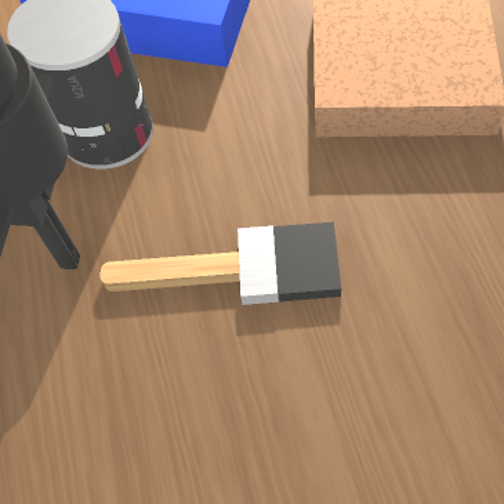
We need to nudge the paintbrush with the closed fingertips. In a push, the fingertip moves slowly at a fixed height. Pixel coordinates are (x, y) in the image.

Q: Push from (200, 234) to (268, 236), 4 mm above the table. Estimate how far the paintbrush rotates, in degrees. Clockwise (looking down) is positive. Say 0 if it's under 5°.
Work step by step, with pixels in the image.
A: In the image, it goes mostly right.
The center of mass is at (248, 265).
The push's line passes above the center of mass.
Pushing right, above the center of mass, turns it clockwise.
Answer: 16
